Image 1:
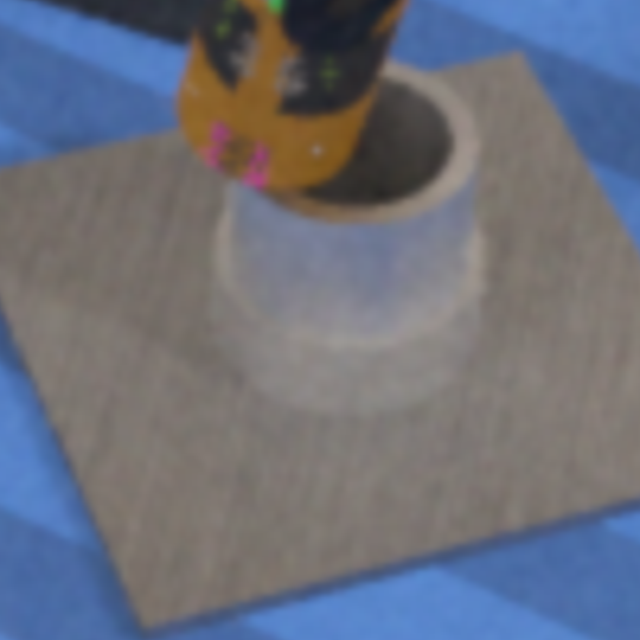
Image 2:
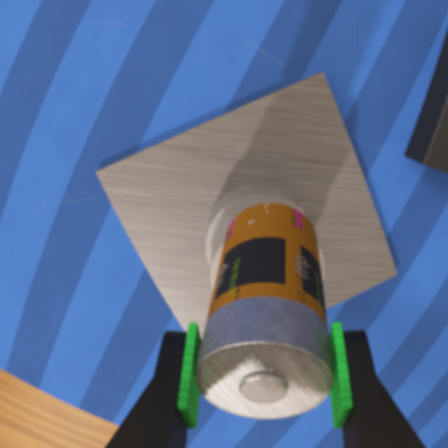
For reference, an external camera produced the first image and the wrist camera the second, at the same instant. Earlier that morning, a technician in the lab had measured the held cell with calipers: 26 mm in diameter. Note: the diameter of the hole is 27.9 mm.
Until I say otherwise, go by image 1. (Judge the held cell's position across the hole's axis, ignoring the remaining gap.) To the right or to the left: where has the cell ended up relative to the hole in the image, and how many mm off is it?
To the left, 12.4 mm
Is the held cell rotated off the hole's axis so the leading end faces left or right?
Left
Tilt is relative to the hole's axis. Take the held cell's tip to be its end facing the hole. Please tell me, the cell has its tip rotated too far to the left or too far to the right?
Too far to the left.
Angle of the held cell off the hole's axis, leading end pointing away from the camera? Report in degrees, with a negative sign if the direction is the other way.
9
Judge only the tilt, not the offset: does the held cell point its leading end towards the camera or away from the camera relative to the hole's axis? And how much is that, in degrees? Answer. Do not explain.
Away, 9 degrees
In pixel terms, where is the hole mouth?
[354, 139]
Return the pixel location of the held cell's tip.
[266, 116]
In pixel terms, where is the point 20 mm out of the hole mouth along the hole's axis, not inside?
[360, 32]
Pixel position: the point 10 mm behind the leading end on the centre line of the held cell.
[281, 72]
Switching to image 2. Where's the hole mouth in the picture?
[268, 275]
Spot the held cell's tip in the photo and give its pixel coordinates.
[271, 241]
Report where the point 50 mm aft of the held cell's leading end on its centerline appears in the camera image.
[263, 386]
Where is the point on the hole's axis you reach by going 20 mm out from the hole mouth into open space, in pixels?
[277, 310]
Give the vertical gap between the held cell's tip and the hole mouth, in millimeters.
3.0 mm
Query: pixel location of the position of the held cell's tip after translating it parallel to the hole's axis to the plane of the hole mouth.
[270, 237]
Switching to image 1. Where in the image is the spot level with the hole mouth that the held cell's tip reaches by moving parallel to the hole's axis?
[266, 132]
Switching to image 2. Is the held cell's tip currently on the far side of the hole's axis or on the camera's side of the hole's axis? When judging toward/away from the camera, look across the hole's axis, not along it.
Camera's side
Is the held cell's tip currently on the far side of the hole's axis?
No
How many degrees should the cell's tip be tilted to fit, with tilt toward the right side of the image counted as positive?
-11°
